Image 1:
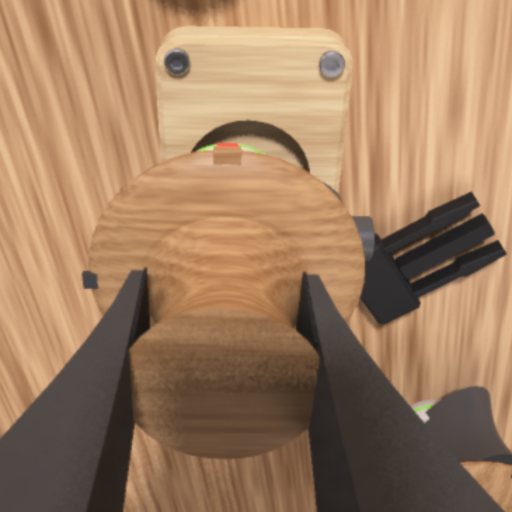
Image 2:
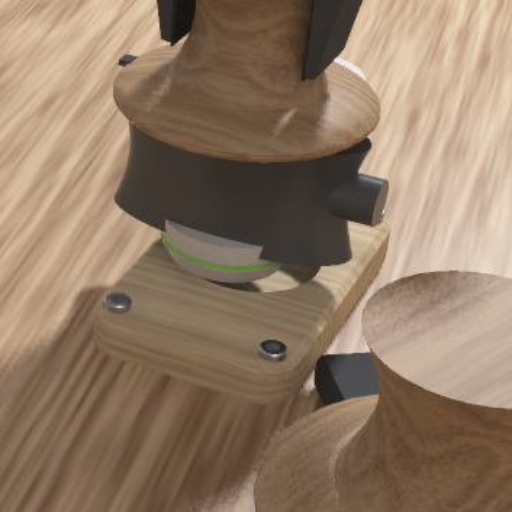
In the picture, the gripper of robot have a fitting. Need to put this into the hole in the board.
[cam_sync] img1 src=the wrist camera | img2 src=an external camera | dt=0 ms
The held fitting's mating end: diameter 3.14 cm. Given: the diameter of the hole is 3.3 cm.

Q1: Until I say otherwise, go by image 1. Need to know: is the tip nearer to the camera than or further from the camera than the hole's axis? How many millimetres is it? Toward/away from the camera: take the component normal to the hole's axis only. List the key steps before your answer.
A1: Image 1: tip at (229, 192), hole at (247, 179)
Image 2: tip at (226, 253), hole at (250, 253)
Let g be the gap along the axis, d the offset away from image 1's camera, and s the offset to the right in image 1
s ≈ -4.7 mm
In image 1 it looks 3.1 mm out along the axis: 0.46 g + 0.89 d + 0.03 s = 3.1
In image 2 it looks -0.6 mm out along the axis: 0.86 g - 0.49 d - 0.16 s = -0.6
Solving: g = 0.4 mm, d = 3.4 mm
=> 3.4 mm further
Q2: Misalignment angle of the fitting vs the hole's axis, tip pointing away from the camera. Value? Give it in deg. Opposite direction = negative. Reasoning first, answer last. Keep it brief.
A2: If it were straight, the fitting would be seen about 28° from end-on
It's seen about 27° from end-on
Its tail end leans 28 - 27 = 1° nearer to the camera, so its tip points further from the camera
=> 1
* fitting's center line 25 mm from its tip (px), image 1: (227, 241)
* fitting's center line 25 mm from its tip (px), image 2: (238, 156)
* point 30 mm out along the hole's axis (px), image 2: (264, 137)
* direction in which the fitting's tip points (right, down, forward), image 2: [-0.04, 0.83, 0.56]
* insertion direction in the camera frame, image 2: [-0.03, 0.82, 0.58]
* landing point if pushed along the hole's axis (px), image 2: (226, 255)
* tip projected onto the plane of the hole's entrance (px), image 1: (229, 191)
